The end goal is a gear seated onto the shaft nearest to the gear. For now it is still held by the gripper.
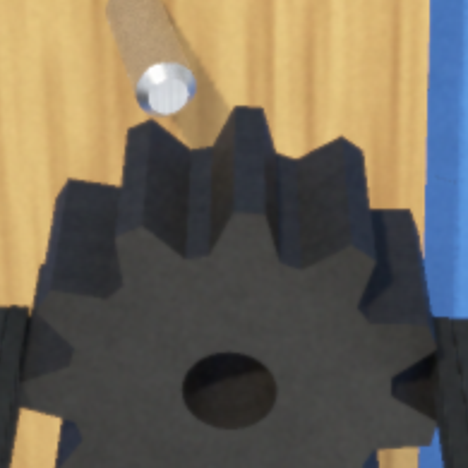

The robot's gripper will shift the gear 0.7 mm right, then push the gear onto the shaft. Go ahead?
Not yet. Tilt the gear's rear end 14° right and 5° to the far side, pivoting on its leading end. Then make that move, and push it straight on.
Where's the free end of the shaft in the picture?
(168, 96)
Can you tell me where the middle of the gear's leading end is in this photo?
(230, 271)
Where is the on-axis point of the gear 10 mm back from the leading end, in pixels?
(229, 346)
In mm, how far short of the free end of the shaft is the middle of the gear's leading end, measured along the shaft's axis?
30.0 mm
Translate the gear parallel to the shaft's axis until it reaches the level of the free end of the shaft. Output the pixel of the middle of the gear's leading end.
(162, 97)
